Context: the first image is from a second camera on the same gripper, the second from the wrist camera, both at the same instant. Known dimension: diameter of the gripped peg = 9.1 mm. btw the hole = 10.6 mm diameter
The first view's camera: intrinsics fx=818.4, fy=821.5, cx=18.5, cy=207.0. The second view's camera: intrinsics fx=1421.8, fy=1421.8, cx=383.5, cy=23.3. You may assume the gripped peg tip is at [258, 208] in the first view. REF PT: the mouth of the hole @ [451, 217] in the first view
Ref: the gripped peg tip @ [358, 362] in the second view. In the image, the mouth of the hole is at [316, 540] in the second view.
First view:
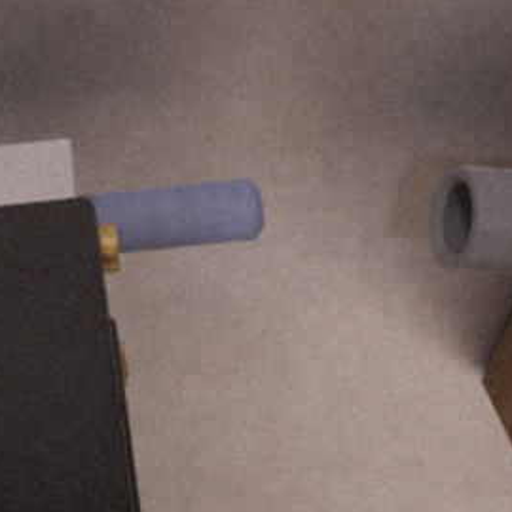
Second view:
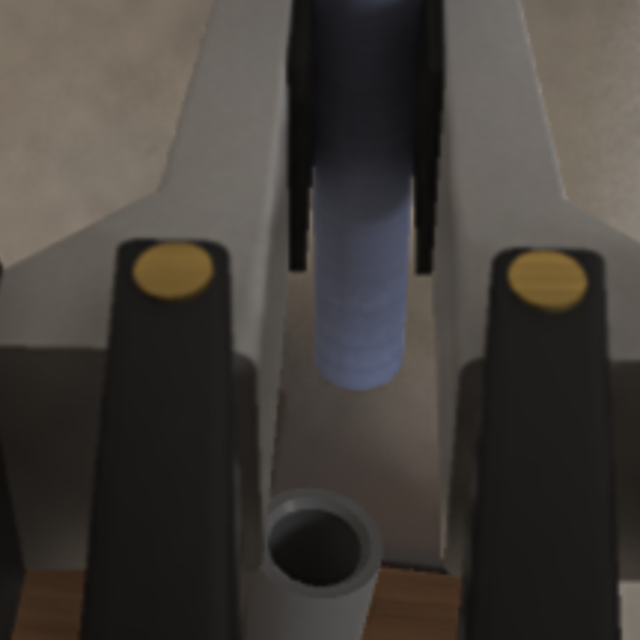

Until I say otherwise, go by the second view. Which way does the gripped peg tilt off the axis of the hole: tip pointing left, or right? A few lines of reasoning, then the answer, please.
Tip at [358, 362]
30 mm back along its center line: [364, 133]
If it were straight, that would be at [414, 119]
The difference has a component of 44.9 px left
At about 11.04 px/mm, that's 44.9 / 11.04 = 4.1 mm
Its tail end leans asin(4.1 / 30) = 8° that way, so its tip points right
So: Right
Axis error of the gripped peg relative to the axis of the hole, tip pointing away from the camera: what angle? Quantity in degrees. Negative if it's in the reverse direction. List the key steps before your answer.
If it were straight, the gripped peg would be seen about 48° from end-on
It's seen about 42° from end-on
Its tail end leans 48 - 42 = 6° toward the camera, so its tip points away from the camera
So: 6
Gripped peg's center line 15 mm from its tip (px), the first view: [156, 218]
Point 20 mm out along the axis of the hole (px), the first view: [312, 207]
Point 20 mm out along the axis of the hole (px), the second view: [345, 411]
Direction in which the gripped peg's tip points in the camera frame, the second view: [-0.03, 0.82, 0.57]
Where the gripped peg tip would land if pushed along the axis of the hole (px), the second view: [315, 549]
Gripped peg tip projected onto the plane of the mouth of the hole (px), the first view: [454, 222]
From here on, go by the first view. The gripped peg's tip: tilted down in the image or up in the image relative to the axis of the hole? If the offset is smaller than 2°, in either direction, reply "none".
Up
